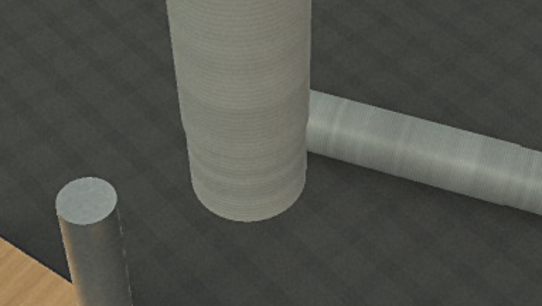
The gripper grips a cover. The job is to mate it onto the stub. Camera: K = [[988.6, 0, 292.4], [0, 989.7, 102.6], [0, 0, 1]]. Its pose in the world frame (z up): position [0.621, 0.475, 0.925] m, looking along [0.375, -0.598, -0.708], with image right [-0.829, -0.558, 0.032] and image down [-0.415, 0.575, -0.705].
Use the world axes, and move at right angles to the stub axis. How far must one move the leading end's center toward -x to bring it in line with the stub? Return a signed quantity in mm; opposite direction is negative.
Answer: -20.0
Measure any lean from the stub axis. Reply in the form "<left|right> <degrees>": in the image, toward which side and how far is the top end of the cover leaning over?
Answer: left 2
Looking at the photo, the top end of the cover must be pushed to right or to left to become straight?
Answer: right
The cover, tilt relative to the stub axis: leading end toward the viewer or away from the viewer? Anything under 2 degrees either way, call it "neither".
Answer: Away
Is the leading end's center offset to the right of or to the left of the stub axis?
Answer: Right
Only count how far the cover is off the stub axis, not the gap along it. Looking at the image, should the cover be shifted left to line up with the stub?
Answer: Yes
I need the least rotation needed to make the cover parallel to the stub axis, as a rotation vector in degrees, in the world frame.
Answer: [3, 0, 0]
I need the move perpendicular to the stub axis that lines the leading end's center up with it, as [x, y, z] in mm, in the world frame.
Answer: [20.0, 9.4, 0.0]
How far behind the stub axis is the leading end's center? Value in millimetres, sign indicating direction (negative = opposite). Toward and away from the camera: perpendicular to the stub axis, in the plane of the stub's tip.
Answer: -6.9
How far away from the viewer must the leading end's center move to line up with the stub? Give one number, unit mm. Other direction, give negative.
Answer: +6.9
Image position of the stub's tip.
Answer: (86, 200)
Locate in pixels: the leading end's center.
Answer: (248, 176)
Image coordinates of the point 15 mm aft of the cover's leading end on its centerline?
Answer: (244, 94)
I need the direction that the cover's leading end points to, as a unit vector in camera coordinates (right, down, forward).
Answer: [0.00, 0.67, 0.74]
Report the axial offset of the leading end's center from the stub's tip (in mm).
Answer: 9.6
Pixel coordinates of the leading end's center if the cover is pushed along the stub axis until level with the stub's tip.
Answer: (248, 223)
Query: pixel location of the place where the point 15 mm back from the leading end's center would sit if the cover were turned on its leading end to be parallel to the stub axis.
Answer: (249, 90)
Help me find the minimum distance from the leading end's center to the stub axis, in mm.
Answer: 22.1
